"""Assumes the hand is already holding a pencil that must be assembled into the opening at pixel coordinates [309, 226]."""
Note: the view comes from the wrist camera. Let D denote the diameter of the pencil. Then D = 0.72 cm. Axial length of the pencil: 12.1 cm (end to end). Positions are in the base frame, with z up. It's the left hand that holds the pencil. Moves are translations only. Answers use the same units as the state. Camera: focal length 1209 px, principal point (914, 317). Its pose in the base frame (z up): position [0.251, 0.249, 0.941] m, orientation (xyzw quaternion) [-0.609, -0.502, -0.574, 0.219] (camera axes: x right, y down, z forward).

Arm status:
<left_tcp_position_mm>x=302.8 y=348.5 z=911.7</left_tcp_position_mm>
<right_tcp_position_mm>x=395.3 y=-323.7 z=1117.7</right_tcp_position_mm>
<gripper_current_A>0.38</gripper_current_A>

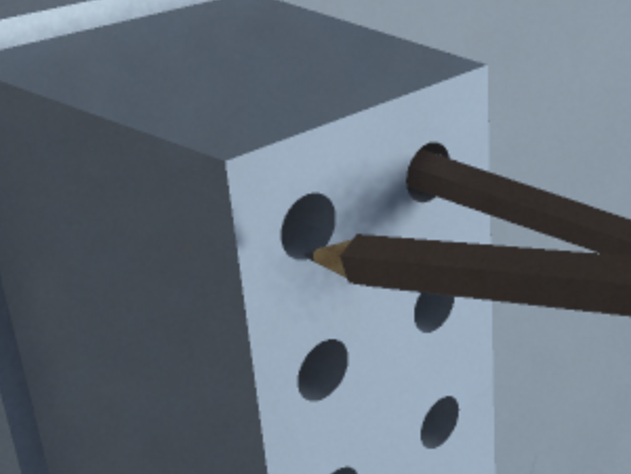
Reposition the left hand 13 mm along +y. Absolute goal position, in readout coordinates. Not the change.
x=302.8 y=361.5 z=911.7
